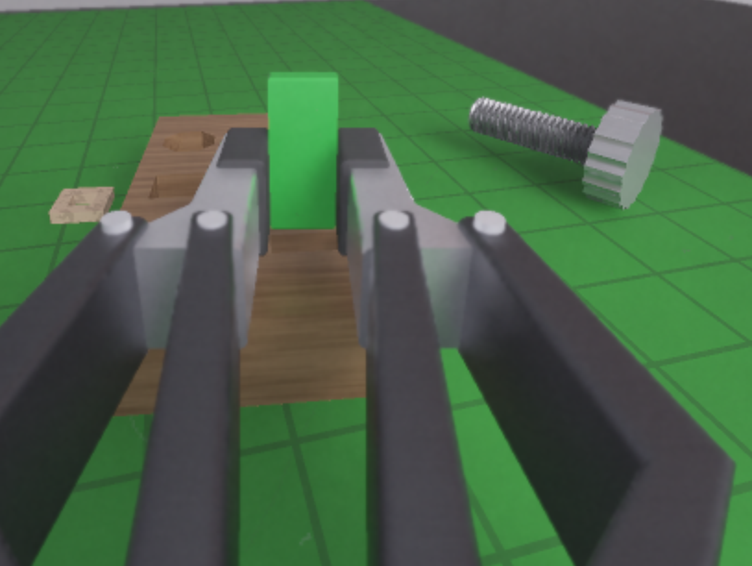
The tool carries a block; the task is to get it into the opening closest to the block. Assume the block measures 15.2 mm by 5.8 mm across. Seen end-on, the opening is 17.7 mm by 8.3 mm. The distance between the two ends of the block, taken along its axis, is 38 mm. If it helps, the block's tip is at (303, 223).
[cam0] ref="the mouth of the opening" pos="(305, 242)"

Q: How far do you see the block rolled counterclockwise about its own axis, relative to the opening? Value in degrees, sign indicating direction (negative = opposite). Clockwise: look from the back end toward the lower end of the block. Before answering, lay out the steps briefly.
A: Across its lower end, its midline runs from (273, 223) to (332, 223)
Matched to the opening, that would run from (273, 225) to (331, 222)
So it's rolled about 5° clockwise
So: -5
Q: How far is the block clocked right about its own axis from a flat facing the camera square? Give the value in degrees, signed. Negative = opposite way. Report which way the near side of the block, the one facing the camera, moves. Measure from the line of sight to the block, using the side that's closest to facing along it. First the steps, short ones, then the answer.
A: Across its lower end, its midline runs from (273, 223) to (332, 223)
Square to the camera, that would run from (273, 223) to (332, 223)
So it's rolled about 0°
So: 0
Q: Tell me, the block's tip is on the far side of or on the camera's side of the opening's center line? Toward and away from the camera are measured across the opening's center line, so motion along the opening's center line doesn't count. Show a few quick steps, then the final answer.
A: Lower end at (303, 223), opening at (305, 242)
Gap along the axis ≈ 7.7 mm
Pushed straight in, it lands at (303, 250)
Its miss has a component of 8.4 px towards the camera
Scale that way ≈ 2.25 px/mm
Offset = 8.4 / 2.25 = 3.7 mm
So: Camera's side
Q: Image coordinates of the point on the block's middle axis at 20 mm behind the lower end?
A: (303, 148)
